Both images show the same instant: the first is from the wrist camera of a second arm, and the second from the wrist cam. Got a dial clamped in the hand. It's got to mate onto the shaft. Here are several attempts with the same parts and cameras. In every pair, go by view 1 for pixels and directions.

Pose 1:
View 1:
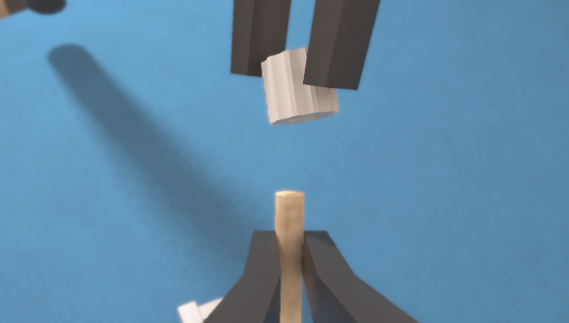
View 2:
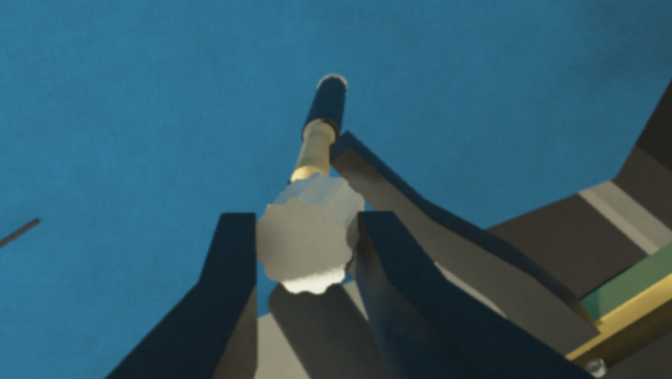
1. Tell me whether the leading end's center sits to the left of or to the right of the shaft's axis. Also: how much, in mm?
3.3 mm right
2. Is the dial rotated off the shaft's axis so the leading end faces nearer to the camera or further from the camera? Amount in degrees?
7 degrees nearer
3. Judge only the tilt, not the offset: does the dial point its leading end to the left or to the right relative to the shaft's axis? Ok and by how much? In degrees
9 degrees right

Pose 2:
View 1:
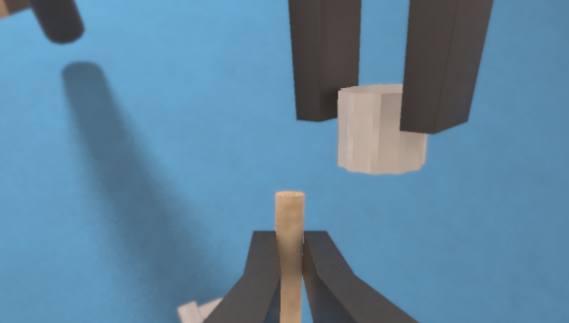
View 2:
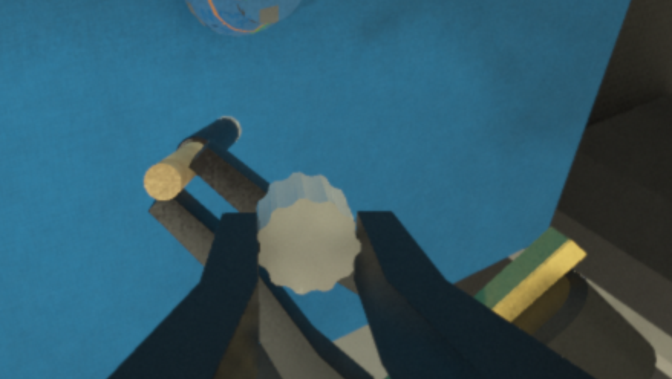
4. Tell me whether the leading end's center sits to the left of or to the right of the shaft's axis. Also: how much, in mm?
21.0 mm right
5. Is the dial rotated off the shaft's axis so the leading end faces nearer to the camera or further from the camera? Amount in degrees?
9 degrees further
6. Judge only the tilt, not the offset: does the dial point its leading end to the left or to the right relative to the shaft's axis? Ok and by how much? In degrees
2 degrees right

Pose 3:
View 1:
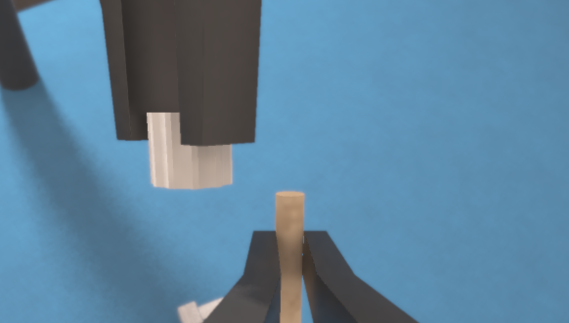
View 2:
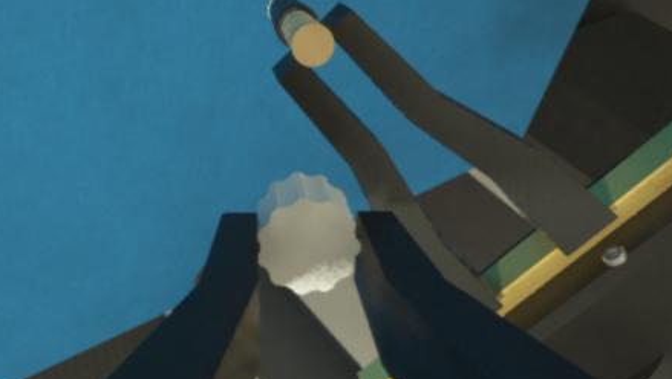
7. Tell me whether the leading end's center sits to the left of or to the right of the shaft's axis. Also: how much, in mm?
24.2 mm left
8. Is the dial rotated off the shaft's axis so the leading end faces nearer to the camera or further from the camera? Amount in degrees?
0 degrees
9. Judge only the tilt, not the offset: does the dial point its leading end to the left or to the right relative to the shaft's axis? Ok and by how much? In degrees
0 degrees

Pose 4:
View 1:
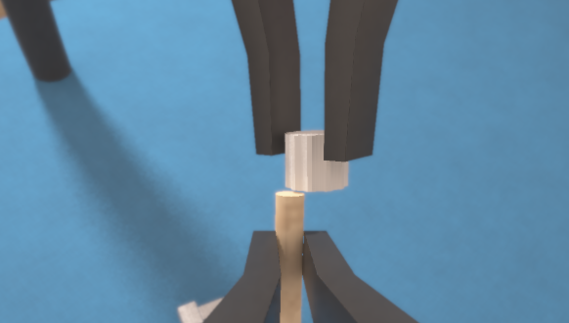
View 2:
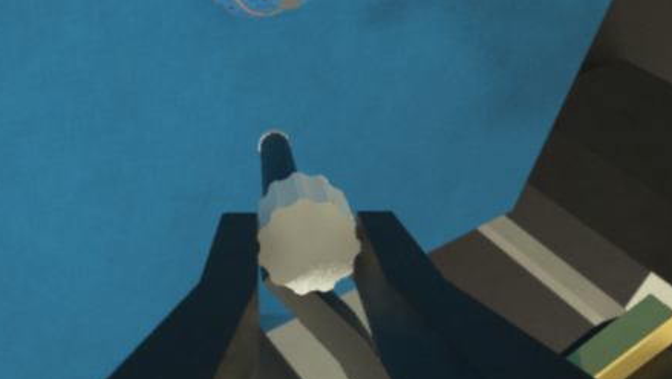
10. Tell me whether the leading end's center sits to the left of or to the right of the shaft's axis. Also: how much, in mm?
7.5 mm right
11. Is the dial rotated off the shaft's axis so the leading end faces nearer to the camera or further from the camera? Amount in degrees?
2 degrees further
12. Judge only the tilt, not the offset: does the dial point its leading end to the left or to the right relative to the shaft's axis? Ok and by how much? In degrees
2 degrees right

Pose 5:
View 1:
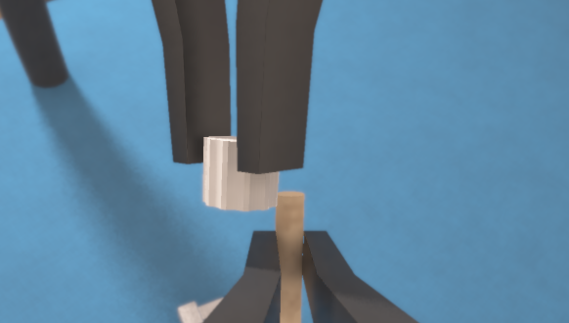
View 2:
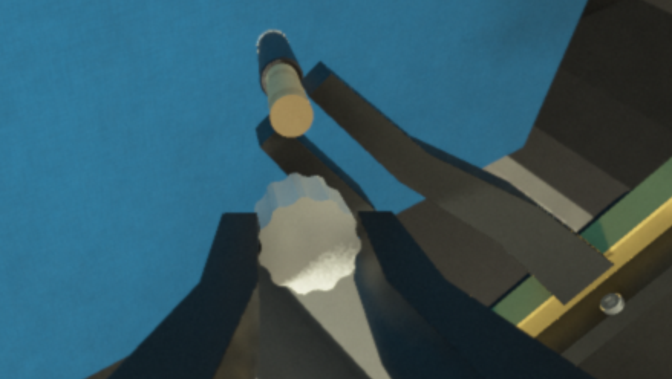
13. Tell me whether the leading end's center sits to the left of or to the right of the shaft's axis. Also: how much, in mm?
13.0 mm left
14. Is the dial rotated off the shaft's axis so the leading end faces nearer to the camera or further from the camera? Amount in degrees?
1 degree further
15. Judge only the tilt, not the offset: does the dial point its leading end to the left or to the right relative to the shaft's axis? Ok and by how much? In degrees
3 degrees left
